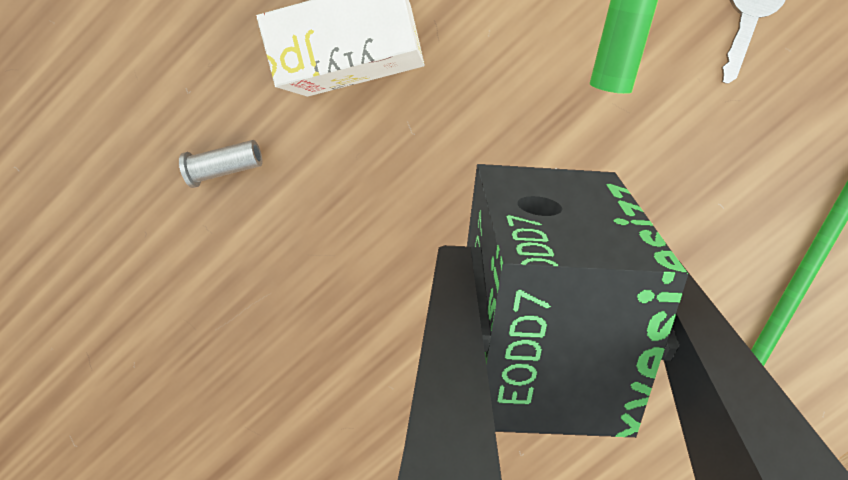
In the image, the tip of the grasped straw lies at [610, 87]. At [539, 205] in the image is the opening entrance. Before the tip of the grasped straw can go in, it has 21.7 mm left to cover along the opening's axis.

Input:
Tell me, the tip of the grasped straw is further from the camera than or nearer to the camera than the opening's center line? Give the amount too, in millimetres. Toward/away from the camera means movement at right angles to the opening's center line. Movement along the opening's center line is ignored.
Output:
further, 8 mm
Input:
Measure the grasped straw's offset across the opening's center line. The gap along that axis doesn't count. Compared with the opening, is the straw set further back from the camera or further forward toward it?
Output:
Further back
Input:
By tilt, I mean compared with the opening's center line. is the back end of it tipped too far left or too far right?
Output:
right
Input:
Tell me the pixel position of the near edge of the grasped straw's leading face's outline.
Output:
[610, 92]
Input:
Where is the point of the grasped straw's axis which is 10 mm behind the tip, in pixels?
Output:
[626, 29]
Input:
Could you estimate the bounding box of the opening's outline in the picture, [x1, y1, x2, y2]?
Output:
[517, 196, 562, 216]
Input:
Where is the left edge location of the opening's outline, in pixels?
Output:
[517, 201]
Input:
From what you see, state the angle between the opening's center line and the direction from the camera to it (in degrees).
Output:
65.5°
